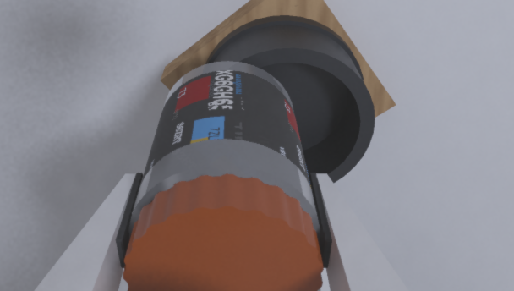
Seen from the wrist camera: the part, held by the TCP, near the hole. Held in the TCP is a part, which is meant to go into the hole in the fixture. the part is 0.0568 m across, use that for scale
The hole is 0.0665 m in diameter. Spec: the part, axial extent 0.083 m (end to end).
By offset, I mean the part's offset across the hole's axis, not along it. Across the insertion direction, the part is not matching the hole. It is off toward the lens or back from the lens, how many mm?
Toward the lens, 9.3 mm.
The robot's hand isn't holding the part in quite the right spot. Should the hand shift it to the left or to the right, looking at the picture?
It should shift it to the right.
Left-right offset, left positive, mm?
25.0 mm
